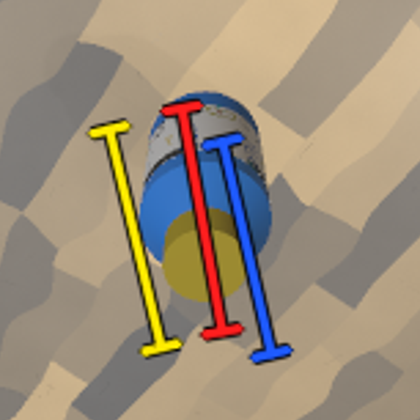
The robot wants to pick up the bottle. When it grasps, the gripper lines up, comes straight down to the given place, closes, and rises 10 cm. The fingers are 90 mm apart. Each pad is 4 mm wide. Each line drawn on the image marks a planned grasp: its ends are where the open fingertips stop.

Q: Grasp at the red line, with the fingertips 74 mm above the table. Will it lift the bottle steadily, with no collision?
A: Yes.
